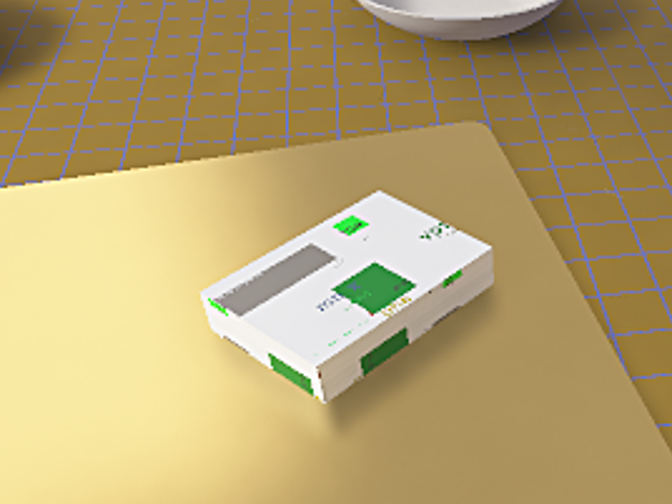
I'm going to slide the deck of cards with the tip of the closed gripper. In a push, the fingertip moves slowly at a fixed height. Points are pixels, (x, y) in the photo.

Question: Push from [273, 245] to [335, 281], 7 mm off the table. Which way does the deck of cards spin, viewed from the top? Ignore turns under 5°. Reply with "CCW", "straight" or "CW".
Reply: straight

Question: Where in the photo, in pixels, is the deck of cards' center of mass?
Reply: [354, 287]
